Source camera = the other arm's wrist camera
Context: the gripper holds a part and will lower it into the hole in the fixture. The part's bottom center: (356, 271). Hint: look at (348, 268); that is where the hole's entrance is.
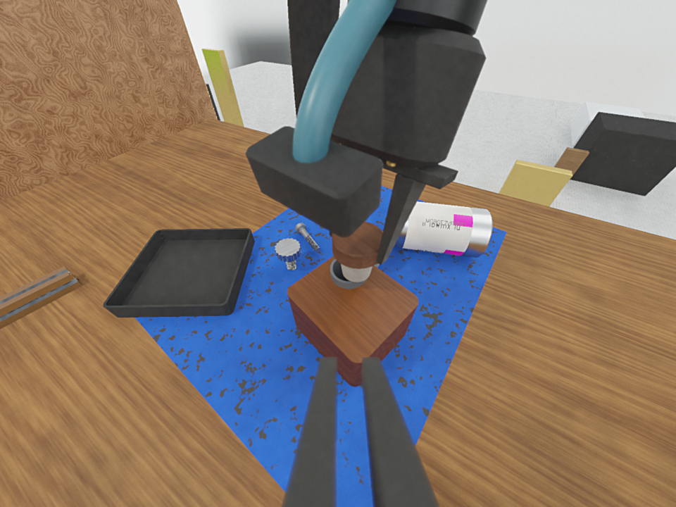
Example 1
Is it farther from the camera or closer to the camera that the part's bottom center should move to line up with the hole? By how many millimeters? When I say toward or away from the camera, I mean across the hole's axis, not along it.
farther, 8 mm
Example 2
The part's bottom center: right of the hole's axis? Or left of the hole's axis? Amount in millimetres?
right, 7 mm
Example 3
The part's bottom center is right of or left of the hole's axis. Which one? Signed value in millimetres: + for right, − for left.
7
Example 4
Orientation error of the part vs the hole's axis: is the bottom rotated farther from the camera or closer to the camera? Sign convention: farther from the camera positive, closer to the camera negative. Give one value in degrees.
-1.3
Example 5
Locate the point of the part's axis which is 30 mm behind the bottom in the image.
(358, 245)
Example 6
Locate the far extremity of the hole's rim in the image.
(349, 256)
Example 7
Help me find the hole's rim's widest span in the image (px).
33 px
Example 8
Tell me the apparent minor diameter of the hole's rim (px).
25 px
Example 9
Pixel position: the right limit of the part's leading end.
(370, 272)
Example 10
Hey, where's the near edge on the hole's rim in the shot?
(347, 281)
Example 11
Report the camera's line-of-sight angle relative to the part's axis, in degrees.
40.5 degrees
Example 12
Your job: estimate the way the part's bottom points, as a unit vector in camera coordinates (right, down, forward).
[0.00, 0.70, 0.71]
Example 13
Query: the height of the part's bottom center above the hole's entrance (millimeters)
7 mm
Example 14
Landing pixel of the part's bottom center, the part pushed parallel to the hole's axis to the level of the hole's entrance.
(355, 275)
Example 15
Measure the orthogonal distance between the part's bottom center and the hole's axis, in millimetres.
10 mm
